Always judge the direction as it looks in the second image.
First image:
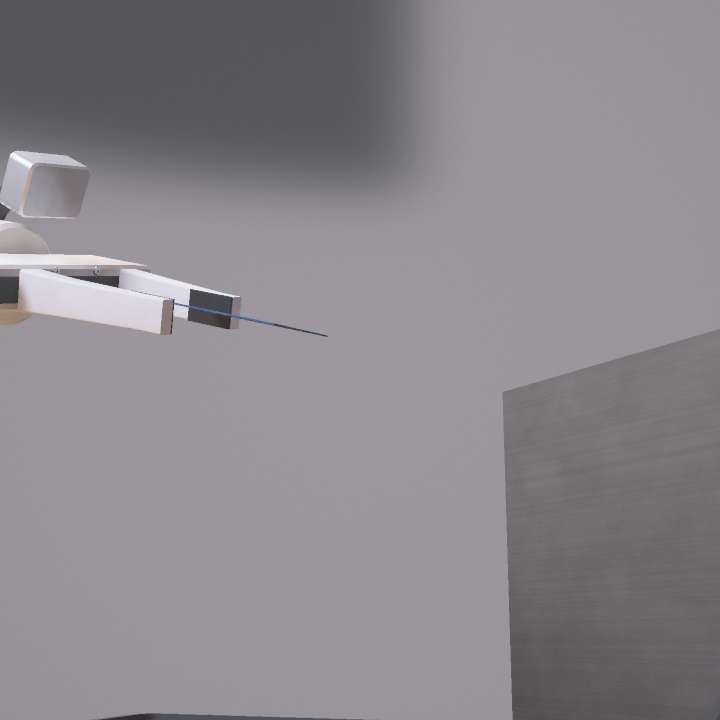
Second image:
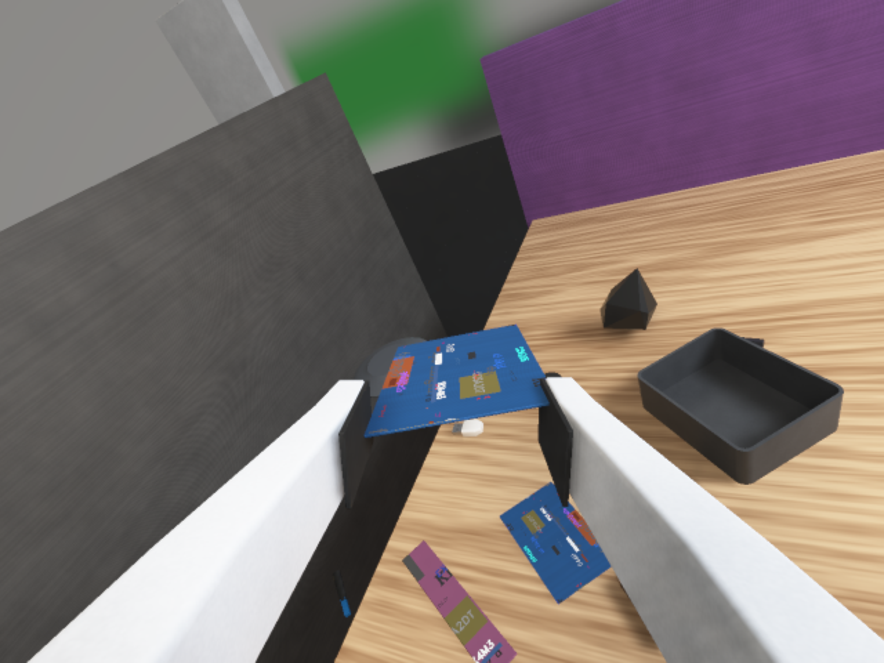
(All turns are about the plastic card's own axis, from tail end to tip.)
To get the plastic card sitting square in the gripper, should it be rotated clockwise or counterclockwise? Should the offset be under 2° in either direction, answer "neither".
clockwise
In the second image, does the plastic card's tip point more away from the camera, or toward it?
away
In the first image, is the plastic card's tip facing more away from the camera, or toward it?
toward
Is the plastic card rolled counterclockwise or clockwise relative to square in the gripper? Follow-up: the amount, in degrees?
counterclockwise, 10°
